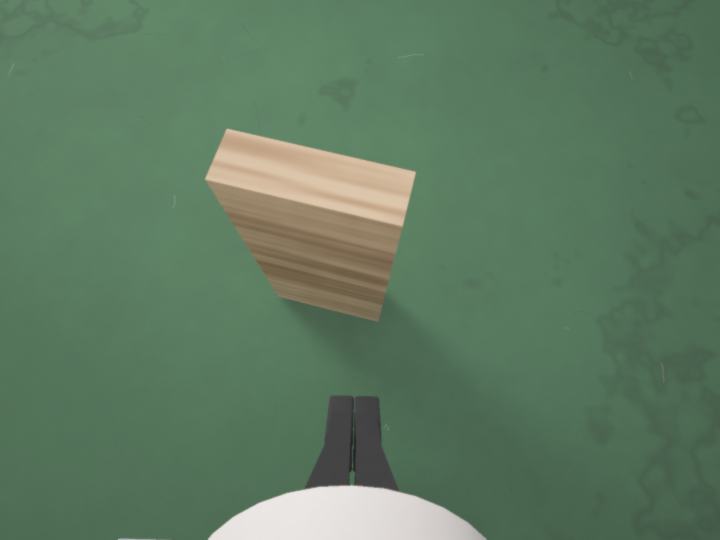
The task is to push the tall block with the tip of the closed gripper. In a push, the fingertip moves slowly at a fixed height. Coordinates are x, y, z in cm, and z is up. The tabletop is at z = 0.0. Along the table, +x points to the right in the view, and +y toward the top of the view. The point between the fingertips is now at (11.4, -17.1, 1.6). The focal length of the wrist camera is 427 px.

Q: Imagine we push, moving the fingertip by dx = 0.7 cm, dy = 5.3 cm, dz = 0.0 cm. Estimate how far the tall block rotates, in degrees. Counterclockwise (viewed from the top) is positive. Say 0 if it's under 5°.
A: 49
